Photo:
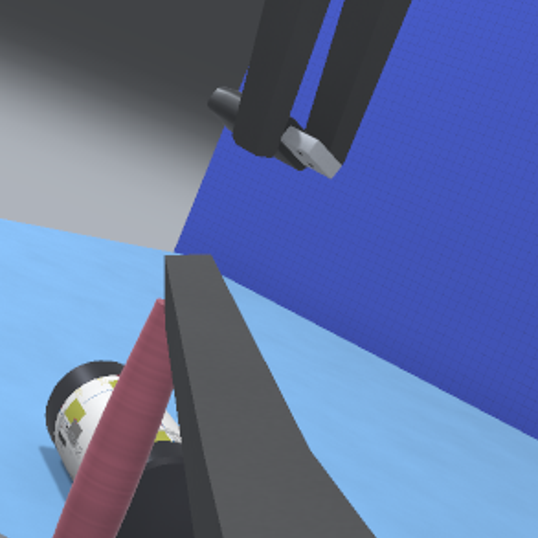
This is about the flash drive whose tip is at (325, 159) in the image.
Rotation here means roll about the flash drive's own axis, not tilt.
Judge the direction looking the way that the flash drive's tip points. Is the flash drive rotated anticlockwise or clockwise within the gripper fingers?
Anticlockwise

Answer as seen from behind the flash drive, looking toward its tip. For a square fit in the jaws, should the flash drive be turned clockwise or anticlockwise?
Clockwise

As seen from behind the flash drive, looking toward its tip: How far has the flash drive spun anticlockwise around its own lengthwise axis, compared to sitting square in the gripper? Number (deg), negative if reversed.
28

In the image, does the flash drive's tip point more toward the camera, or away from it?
Toward

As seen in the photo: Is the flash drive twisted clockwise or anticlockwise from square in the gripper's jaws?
Clockwise
